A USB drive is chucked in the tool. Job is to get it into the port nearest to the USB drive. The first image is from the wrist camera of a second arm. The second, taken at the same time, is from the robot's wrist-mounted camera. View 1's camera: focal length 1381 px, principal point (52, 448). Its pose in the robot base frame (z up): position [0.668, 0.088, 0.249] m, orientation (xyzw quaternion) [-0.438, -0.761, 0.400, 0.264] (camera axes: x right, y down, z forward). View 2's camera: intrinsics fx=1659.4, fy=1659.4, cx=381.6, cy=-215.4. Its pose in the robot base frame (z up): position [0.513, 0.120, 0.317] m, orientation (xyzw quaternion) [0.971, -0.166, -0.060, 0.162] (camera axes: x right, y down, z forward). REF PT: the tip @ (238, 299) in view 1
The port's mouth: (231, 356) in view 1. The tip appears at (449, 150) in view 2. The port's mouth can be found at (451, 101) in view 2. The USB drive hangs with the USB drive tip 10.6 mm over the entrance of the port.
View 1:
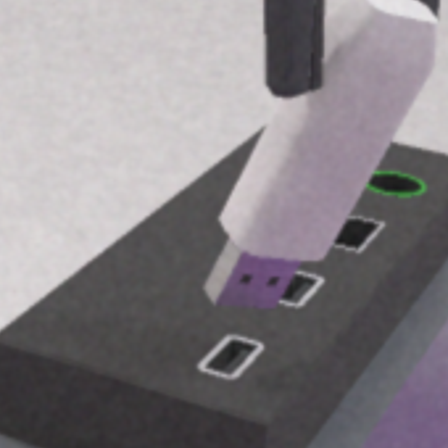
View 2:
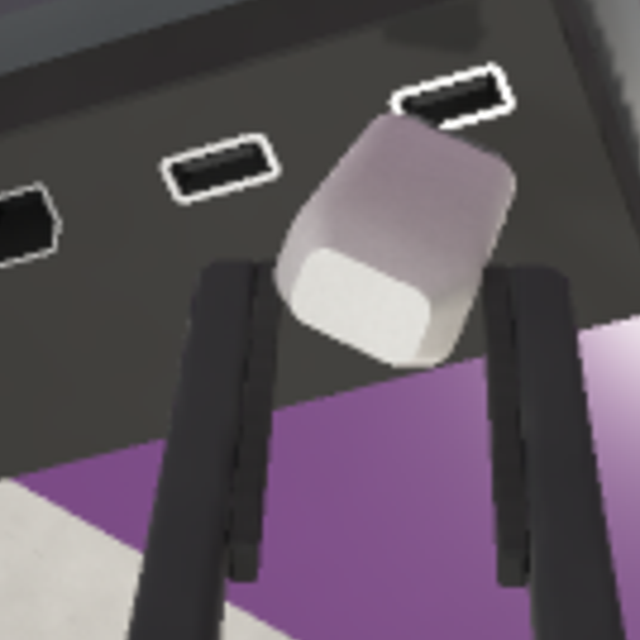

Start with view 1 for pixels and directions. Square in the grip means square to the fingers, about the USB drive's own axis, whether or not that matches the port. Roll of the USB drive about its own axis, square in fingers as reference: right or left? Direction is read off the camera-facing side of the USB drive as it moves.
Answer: Left

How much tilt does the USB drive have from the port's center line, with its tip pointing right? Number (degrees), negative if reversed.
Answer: -18

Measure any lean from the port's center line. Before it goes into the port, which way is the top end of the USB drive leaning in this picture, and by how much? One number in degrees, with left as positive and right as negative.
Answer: -18°

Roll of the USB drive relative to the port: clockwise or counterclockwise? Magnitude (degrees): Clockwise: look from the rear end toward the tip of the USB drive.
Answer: Clockwise, 40°

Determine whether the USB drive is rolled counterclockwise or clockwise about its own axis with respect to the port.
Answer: Clockwise

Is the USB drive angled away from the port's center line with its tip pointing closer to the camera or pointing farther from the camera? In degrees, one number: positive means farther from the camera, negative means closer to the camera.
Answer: 5

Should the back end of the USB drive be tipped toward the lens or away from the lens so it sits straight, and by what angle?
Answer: Away from the lens, 5°
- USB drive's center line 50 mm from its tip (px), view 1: (389, 22)
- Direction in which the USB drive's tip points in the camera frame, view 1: [-0.34, 0.71, 0.62]
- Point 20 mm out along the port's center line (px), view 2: (447, 194)
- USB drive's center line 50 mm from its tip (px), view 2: (366, 295)
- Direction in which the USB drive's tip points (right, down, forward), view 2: [0.18, -0.04, 0.98]
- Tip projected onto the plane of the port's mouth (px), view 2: (451, 102)
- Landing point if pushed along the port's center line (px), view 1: (230, 356)
